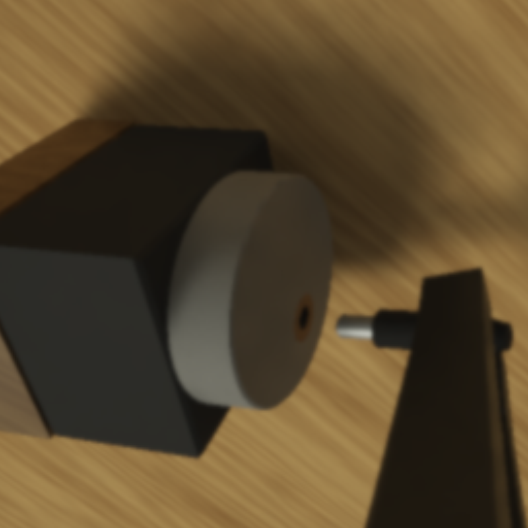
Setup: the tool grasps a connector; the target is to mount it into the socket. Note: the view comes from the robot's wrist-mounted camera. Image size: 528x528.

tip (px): (339, 325)
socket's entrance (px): (304, 317)
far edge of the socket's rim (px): (308, 318)
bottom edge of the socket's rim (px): (302, 330)
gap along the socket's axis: 9.6 mm
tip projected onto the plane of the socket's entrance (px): (302, 321)

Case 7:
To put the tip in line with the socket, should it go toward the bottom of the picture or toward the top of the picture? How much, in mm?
up, 0.9 mm

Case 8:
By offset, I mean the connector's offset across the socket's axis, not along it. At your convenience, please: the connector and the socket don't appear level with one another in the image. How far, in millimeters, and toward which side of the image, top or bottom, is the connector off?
Toward the bottom, 0.9 mm

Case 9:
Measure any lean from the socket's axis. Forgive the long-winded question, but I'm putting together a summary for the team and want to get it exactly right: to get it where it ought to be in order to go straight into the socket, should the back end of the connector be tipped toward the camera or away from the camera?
Away

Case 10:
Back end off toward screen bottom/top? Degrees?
Toward screen top, 2.1°
